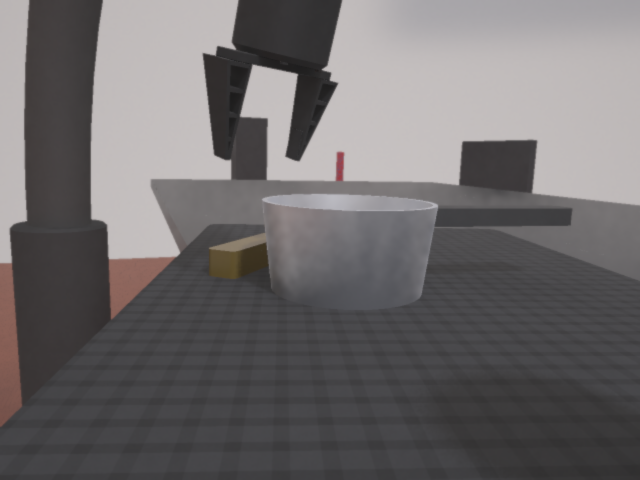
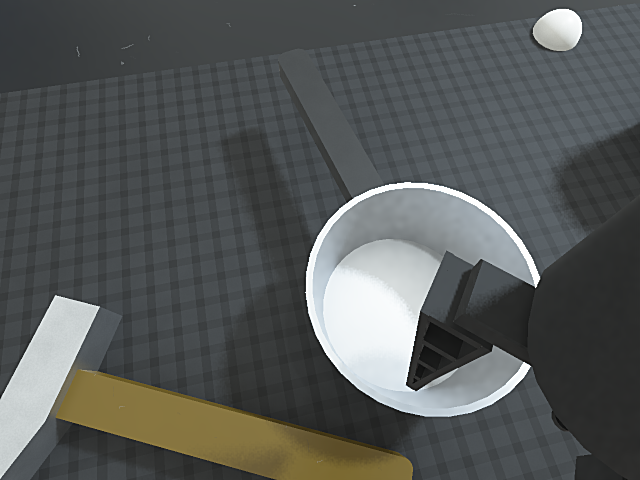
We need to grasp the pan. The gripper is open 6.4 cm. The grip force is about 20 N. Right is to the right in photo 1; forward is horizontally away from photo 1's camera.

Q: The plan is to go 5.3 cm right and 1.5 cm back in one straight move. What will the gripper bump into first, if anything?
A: Nothing
